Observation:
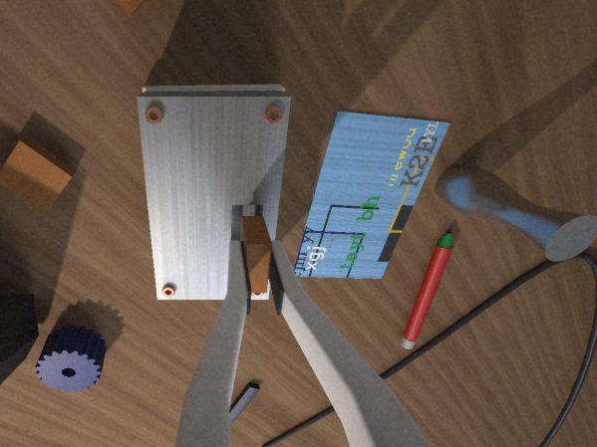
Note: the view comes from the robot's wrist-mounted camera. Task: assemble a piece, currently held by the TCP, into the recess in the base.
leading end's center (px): (250, 239)
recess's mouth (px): (246, 232)
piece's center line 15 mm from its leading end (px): (254, 258)
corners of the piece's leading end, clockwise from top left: (241, 215), (263, 215), (259, 261), (239, 261)
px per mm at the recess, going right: 2.5
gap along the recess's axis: 1 mm
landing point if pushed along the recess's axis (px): (250, 237)
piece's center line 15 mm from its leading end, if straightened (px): (254, 259)
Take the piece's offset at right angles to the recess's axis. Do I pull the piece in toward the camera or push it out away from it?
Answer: Pull it in toward the camera, 3 mm.
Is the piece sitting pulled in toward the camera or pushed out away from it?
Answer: Pushed out away from the camera, 3 mm.
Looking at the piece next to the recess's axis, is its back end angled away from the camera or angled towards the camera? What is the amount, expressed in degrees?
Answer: 1° towards
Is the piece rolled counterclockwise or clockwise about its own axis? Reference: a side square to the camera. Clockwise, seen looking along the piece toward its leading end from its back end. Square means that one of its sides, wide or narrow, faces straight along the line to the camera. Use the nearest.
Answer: clockwise
